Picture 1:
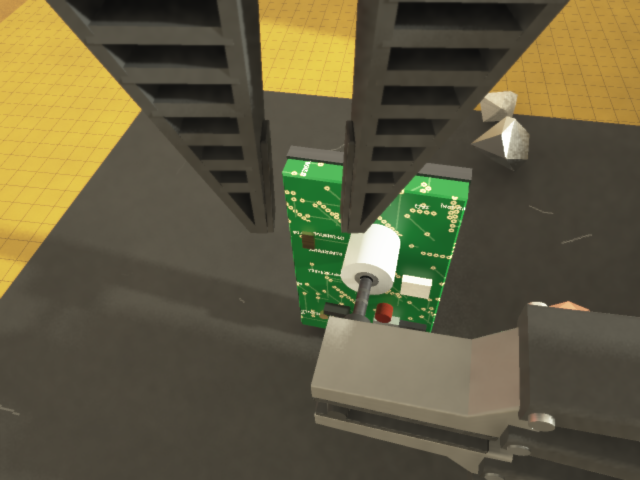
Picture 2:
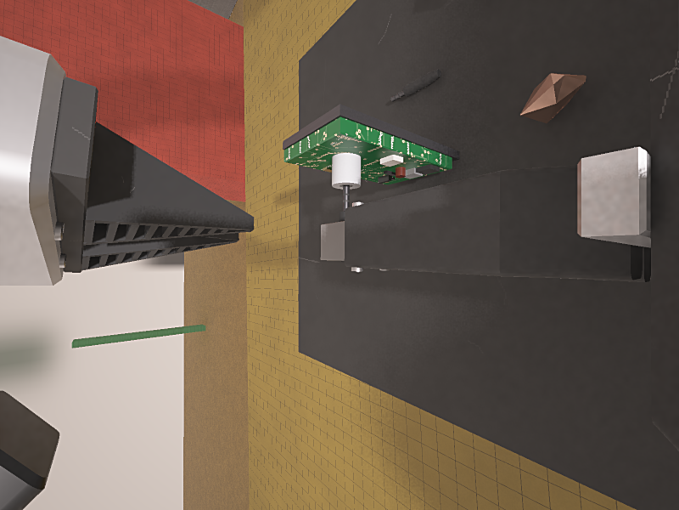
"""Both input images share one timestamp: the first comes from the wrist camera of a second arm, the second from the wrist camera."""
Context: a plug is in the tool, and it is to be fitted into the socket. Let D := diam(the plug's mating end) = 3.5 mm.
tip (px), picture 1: (366, 279)
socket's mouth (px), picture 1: (366, 279)
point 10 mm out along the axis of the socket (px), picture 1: (360, 308)
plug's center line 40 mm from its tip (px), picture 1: (337, 413)
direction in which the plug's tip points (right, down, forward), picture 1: [0.23, -0.75, 0.62]
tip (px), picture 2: (346, 186)
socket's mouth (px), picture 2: (346, 185)
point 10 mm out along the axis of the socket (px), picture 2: (346, 204)
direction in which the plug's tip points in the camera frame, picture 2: [0.01, -1.00, 0.02]
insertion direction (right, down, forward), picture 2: [0.01, -1.00, 0.01]
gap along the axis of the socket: 0.2 mm
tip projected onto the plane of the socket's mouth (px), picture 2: (346, 185)
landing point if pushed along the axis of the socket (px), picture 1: (366, 279)
